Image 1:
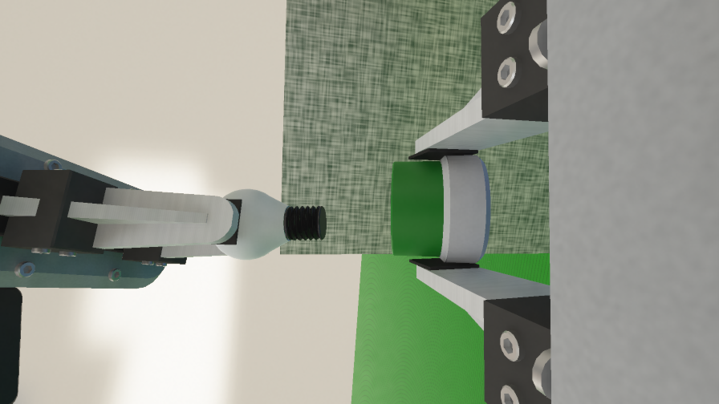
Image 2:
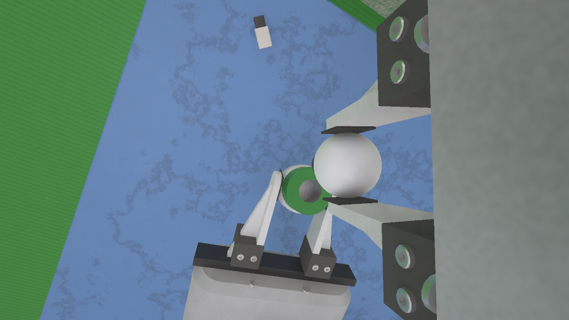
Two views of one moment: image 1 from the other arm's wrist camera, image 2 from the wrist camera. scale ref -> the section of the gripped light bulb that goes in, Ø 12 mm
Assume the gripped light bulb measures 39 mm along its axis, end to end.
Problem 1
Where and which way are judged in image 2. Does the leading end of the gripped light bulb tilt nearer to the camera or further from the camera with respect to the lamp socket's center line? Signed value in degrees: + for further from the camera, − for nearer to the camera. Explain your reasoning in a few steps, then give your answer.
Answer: If it were straight, the gripped light bulb would be seen about 21° from end-on
It's seen about 19° from end-on
Its back end leans 21 - 19 = 2° nearer to the camera, so its leading end points further from the camera
Final answer: 2
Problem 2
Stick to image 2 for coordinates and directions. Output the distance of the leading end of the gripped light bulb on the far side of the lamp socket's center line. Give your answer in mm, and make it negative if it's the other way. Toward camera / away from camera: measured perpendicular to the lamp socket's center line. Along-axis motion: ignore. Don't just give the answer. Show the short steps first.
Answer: Image 2: leading end at (323, 164), lamp socket at (310, 191)
Image 1: leading end at (323, 222), lamp socket at (393, 208)
Let g be the gap along the axis, d the offset away from image 2's camera, and s the offset downward in image 2
s ≈ -14.4 mm
In image 2 it looks 2.7 mm out along the axis: 0.33 g + 0.93 d + 0.13 s = 2.7
In image 1 it looks 23.6 mm out along the axis: 1.0 g + 0.04 s = 23.6
Solving: g = 24.2 mm, d = -3.7 mm
Final answer: -3.7
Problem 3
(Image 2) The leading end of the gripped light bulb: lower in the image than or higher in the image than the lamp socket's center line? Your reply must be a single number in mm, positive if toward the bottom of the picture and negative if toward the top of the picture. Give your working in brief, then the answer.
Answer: Leading end at (323, 164), lamp socket at (310, 191)
Gap along the axis ≈ 24.2 mm
Pushed straight in, it lands at (307, 164)
Its miss has a component of 25.8 px toward the top of the picture
Scale that way ≈ 1.79 px/mm
Offset = 25.8 / 1.79 = 14.4 mm
Final answer: -14.4
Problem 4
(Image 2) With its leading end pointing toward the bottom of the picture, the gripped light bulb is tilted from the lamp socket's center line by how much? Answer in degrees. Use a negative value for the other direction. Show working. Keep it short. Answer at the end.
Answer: Leading end at (323, 164)
30 mm back along its center line: (350, 165)
If it were straight, that would be at (353, 162)
The difference has a component of 2.9 px toward the bottom of the picture
At about 2.75 px/mm, that's 2.9 / 2.75 = 1.1 mm
Its back end leans asin(1.1 / 30) = 2° that way, so its leading end points toward the top of the picture
Final answer: -2
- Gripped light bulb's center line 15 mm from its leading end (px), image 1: (280, 223)
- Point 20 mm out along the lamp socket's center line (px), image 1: (325, 207)
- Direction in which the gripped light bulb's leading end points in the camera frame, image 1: [0.99, -0.02, -0.10]
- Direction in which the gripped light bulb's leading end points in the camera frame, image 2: [-0.19, -0.01, 0.98]
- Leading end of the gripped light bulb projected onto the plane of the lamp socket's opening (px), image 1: (394, 223)
